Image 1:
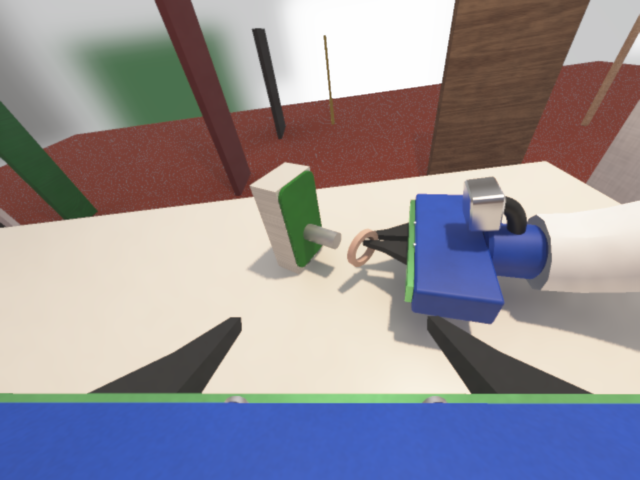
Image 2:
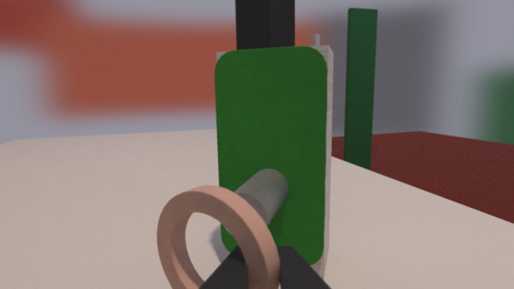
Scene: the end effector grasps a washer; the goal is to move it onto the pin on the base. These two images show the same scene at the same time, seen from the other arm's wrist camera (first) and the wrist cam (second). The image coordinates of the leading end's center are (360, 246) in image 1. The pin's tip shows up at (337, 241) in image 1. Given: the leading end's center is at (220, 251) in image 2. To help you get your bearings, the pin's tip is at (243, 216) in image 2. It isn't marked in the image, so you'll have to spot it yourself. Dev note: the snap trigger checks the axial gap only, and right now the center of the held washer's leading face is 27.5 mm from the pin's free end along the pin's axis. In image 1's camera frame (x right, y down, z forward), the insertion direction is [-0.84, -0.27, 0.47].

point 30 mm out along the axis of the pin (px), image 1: (361, 248)
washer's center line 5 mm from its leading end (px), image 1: (364, 248)
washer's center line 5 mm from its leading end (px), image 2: (209, 258)
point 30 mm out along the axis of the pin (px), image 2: (209, 254)
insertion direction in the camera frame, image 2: [0.30, -0.17, 0.94]
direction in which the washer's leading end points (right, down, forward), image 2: [0.54, -0.17, 0.82]
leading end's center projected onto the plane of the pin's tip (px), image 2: (248, 217)
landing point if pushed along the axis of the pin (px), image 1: (338, 239)

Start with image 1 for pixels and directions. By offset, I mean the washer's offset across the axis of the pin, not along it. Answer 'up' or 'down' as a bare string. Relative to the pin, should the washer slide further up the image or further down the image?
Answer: down

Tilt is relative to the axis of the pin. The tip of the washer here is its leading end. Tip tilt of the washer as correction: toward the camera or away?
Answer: As correction, the tip should be tilted 10° toward the camera.

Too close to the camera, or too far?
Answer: Too far.

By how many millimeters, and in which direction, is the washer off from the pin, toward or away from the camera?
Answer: 1 mm away from the camera

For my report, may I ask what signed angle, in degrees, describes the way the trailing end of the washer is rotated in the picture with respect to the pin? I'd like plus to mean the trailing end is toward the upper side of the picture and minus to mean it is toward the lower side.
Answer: -12°
